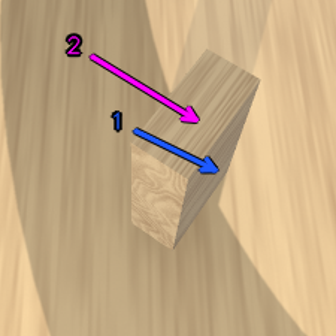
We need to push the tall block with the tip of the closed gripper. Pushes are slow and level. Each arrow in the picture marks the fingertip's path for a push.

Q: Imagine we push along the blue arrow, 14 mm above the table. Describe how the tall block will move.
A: It slides, and turns clockwise by about 55° (seen from above).
